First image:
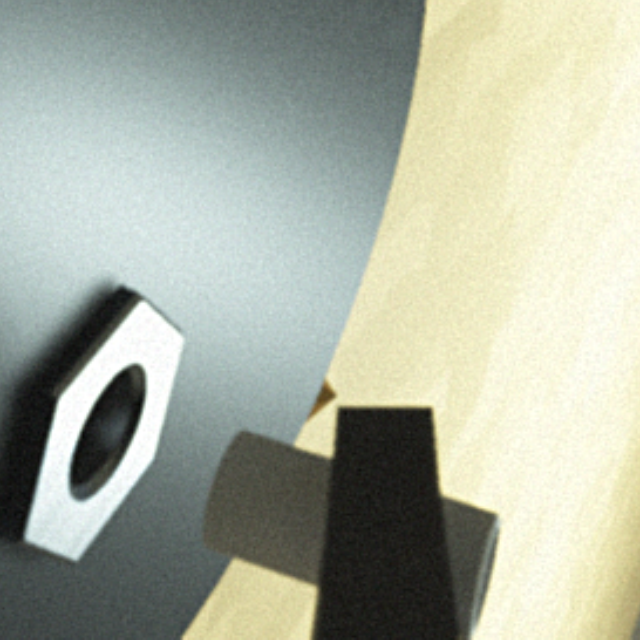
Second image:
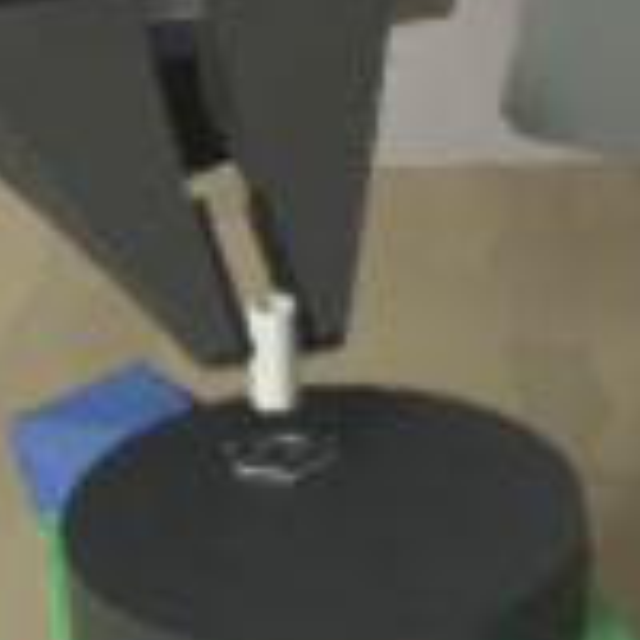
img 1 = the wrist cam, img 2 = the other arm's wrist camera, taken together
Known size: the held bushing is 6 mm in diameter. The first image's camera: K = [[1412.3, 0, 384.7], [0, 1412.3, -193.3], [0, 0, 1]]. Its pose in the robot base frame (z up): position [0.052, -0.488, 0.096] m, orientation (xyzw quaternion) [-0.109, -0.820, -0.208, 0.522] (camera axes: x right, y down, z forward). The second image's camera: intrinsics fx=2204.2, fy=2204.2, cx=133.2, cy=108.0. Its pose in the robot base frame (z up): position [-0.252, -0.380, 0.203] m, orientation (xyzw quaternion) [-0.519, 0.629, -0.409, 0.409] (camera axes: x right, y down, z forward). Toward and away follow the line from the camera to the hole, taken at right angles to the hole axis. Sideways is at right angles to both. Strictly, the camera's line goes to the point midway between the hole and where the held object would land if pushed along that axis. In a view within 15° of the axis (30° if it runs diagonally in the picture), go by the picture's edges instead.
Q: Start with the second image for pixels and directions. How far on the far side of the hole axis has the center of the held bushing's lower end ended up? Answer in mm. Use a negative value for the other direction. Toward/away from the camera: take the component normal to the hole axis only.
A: 0

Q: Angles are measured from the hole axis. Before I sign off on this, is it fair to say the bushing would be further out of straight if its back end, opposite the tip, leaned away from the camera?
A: No

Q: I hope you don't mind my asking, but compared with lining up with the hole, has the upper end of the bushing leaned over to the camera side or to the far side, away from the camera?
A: Camera side
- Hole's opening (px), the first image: [109, 431]
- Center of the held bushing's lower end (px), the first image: [226, 488]
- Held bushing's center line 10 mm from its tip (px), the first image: [404, 548]
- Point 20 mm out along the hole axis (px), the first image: [441, 586]
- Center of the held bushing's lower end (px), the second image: [276, 398]
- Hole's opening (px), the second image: [281, 447]
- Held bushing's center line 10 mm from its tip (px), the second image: [273, 333]
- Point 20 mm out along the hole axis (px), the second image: [271, 312]
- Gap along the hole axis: 8 mm
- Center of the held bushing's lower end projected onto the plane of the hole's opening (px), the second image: [280, 448]
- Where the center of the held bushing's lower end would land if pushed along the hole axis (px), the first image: [110, 433]
